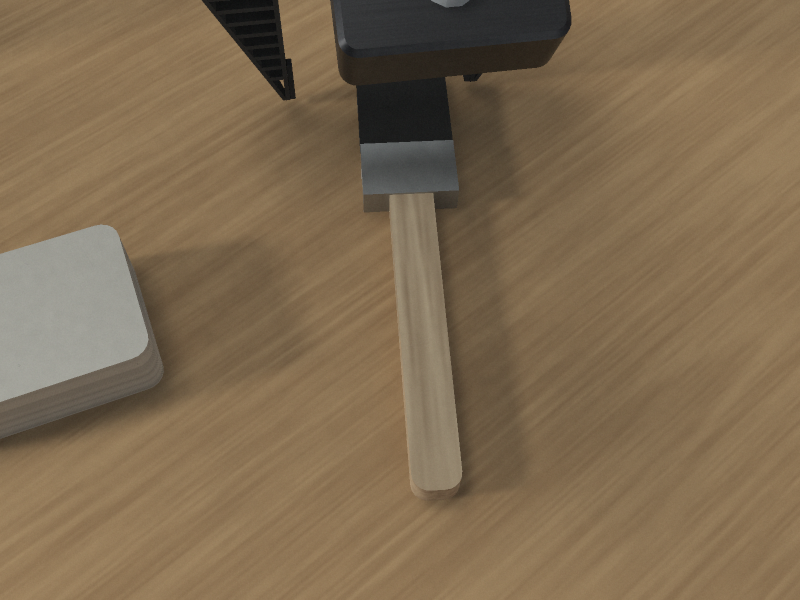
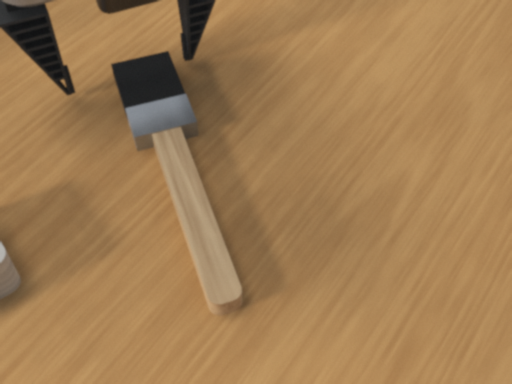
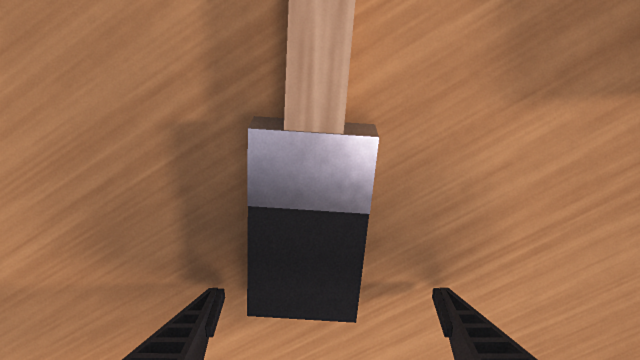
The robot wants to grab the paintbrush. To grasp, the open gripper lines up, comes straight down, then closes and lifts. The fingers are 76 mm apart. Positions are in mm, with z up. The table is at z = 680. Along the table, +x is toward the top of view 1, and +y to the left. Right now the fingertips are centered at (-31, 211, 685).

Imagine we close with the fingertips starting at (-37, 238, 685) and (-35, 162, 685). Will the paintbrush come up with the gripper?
Yes.
